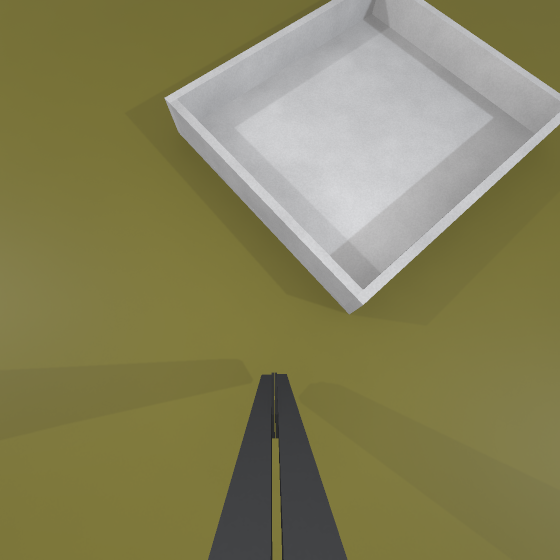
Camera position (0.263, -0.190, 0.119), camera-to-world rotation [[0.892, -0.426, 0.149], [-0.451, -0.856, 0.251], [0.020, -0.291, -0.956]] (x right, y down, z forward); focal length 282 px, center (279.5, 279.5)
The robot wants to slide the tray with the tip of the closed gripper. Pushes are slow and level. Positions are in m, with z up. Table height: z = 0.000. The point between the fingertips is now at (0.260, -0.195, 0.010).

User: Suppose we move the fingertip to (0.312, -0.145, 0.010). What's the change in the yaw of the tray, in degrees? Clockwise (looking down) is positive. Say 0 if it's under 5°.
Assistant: 0
